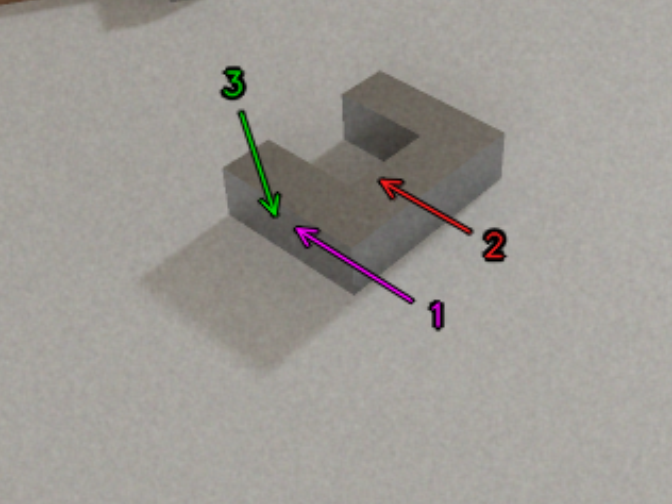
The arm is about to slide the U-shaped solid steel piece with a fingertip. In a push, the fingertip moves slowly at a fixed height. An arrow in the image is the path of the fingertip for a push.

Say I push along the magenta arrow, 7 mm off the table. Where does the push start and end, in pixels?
From (411, 300) to (297, 229)

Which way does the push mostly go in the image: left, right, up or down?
left

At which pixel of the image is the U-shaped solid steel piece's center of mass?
(377, 178)

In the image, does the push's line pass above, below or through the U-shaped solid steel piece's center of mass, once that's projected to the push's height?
Below it

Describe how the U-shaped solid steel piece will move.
It slides, and turns clockwise by about 35° (seen from above).
